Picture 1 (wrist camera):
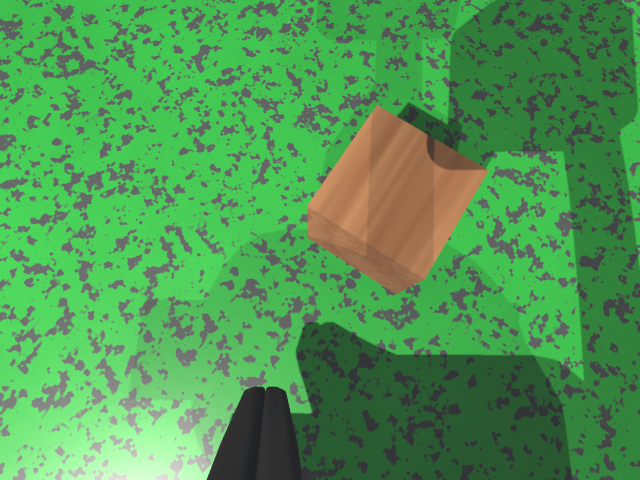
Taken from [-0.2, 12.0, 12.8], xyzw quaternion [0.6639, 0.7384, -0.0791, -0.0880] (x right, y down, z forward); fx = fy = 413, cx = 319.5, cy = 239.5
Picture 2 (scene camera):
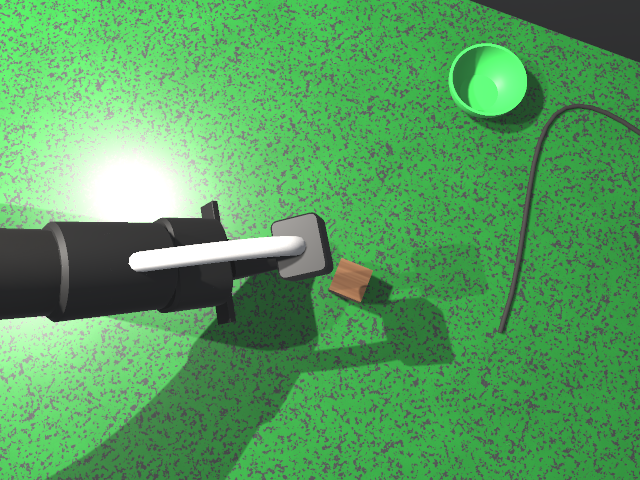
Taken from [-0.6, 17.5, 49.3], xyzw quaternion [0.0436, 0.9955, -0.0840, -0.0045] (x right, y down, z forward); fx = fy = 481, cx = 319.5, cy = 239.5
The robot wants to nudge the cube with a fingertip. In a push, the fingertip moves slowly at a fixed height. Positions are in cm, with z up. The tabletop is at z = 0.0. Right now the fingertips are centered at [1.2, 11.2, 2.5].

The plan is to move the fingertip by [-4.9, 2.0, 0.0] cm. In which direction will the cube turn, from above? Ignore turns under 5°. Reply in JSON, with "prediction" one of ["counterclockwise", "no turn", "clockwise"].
{"prediction": "clockwise"}

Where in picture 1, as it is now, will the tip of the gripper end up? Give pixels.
[367, 207]

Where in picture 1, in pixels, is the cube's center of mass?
[387, 208]

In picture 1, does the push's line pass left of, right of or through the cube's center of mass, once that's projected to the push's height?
Left of it
